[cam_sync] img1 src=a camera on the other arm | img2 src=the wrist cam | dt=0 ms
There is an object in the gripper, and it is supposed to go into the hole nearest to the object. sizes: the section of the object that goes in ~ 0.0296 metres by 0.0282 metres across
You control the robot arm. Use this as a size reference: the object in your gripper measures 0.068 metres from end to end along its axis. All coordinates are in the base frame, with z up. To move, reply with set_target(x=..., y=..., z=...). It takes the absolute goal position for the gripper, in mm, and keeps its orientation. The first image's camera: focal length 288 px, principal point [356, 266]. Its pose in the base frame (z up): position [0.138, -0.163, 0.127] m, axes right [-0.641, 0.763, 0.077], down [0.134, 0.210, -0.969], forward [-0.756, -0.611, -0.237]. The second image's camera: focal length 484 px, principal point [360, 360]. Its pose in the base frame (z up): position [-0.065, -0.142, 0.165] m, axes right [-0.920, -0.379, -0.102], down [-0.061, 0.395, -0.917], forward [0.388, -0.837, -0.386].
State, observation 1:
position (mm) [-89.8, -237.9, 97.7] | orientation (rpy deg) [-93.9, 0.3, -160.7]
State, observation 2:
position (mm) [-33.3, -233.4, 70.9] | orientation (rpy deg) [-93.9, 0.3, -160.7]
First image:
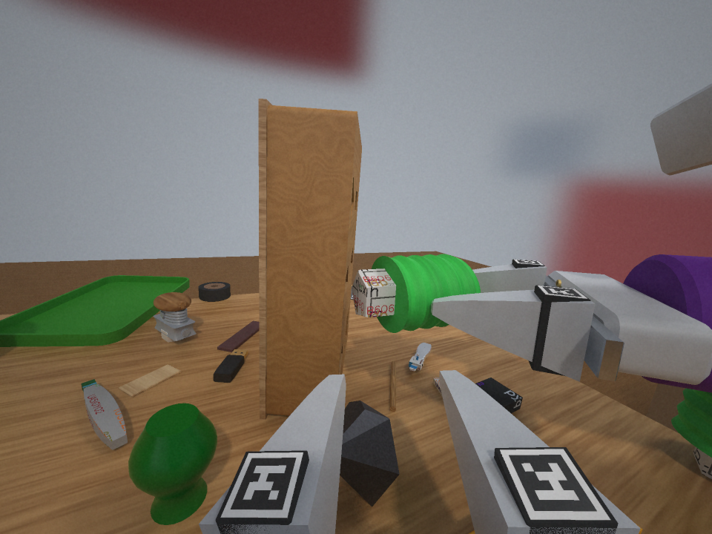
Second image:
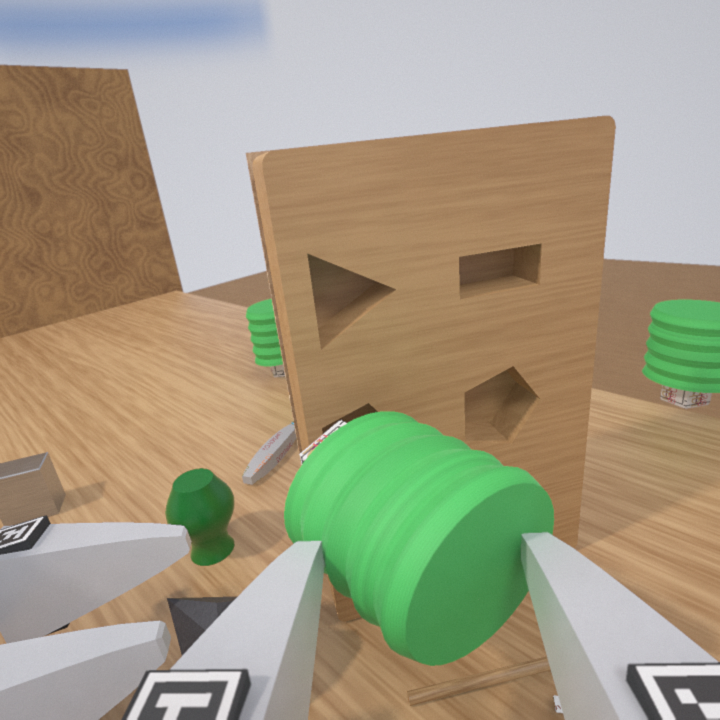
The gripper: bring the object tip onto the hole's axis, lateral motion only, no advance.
set_target(x=-42.7, y=-240.6, z=70.4)
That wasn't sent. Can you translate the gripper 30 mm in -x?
set_target(x=-63.3, y=-233.4, z=70.9)
